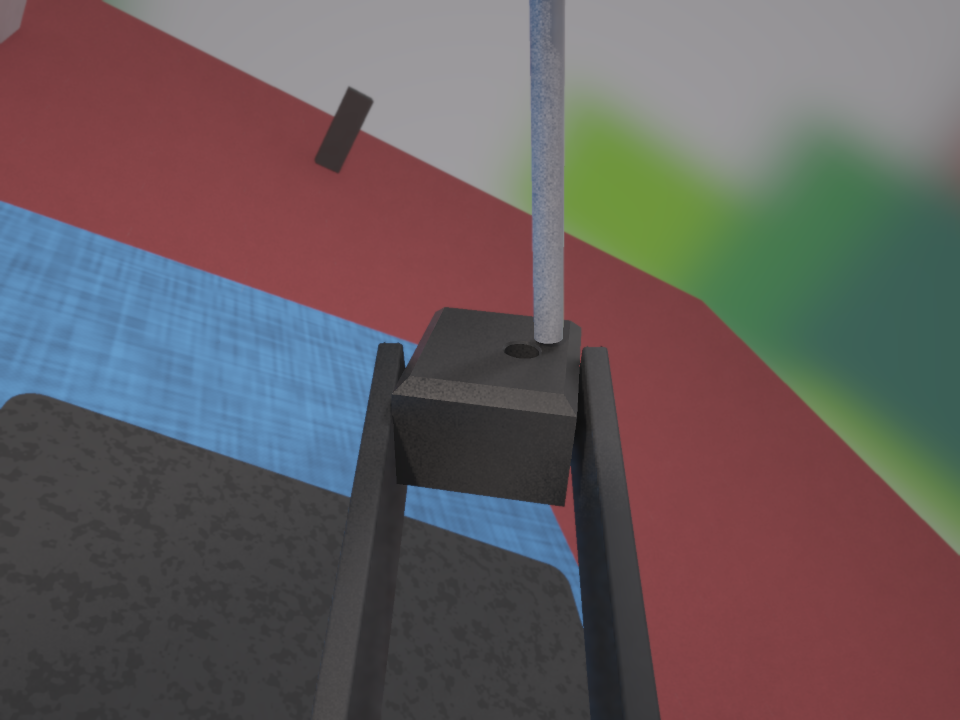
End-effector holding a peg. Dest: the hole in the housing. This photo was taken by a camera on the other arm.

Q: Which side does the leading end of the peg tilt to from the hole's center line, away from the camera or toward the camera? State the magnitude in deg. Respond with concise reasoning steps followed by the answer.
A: Leading end at (548, 337)
30 mm back along its center line: (547, 133)
If it were straight, that would be at (570, 133)
The difference has a component of 0.5 px away from the camera
At about 1.25 px/mm, that's 0.5 / 1.25 = 0.4 mm
Its tail end leans asin(0.4 / 30) = 1° that way, so its leading end points toward the camera
=> 1° toward

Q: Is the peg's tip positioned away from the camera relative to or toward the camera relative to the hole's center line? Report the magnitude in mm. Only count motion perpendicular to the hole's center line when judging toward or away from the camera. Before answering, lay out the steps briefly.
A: Leading end at (548, 337), hole at (522, 349)
Gap along the axis ≈ 1.0 mm
Pushed straight in, it lands at (547, 343)
Its miss has a component of 8.7 px away from the camera
Scale that way ≈ 2.9 px/mm
Offset = 8.7 / 2.9 = 3.0 mm
=> 3.0 mm away

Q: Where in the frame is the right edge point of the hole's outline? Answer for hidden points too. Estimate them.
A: (539, 351)

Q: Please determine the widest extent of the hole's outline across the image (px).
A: 35

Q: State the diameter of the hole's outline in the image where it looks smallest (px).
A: 15

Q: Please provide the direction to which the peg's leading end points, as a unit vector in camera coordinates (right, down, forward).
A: [0.05, 0.90, 0.44]

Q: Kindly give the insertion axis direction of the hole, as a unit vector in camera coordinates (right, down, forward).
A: [-0.05, 0.89, 0.46]
